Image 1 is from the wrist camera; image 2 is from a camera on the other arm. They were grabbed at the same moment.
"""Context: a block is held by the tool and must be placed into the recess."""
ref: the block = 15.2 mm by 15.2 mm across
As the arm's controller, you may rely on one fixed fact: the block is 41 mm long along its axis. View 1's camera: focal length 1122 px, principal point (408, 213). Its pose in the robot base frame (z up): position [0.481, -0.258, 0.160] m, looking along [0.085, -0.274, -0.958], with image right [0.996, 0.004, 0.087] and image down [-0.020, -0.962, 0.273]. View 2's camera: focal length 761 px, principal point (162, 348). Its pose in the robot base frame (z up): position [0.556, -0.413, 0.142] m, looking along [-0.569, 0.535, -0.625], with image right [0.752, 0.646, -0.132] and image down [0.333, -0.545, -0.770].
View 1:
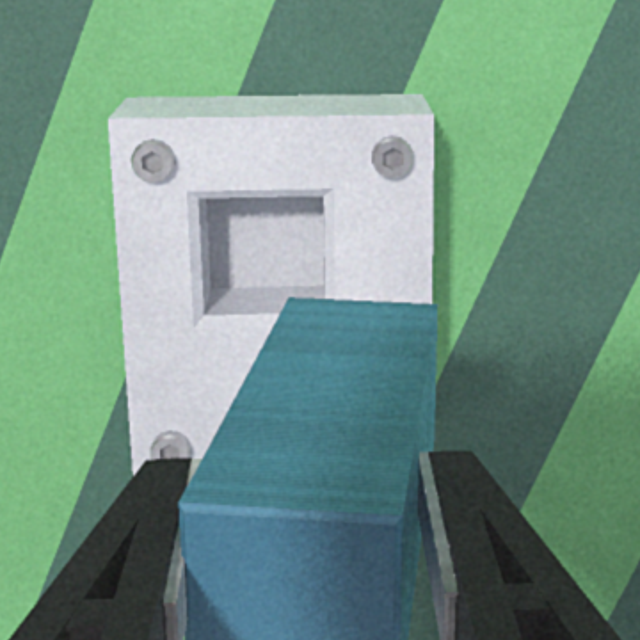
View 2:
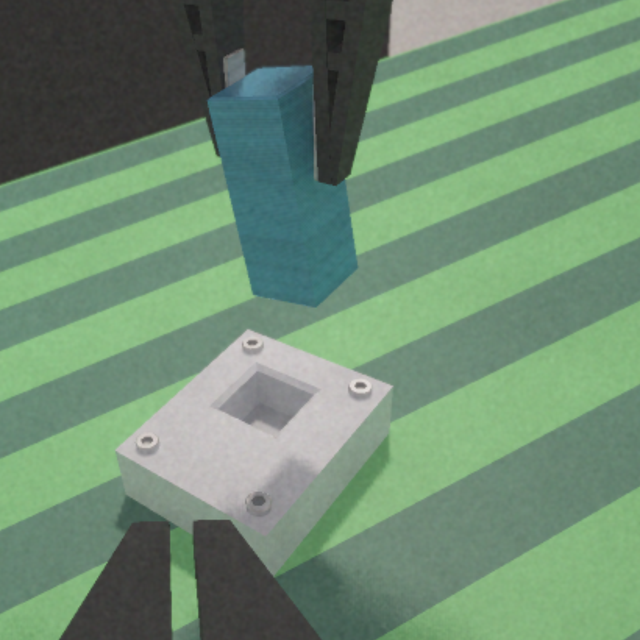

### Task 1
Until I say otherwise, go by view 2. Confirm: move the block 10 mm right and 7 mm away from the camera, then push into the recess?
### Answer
Not yet. That move goes the wrong way. Tilt the block's tail end 8° right and 5° toward the camera, pivoting on its tip. Move the block 10 mm left and 7 mm away from the camera. Then slide it straight in.
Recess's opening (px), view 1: (262, 259)
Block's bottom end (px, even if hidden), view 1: (363, 367)
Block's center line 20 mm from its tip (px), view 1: (334, 462)
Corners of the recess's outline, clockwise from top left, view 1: (197, 201), (323, 198), (326, 315), (203, 319)
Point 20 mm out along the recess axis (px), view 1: (256, 312)
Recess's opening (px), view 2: (265, 398)
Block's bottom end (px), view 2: (305, 283)
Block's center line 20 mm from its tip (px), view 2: (288, 192)
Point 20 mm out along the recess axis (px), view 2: (261, 332)
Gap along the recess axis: 37 mm
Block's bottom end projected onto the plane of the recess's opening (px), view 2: (307, 416)
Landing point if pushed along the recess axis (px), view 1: (349, 256)
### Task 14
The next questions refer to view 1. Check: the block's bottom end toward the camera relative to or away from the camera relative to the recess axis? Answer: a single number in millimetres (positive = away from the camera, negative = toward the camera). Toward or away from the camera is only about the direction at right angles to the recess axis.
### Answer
0
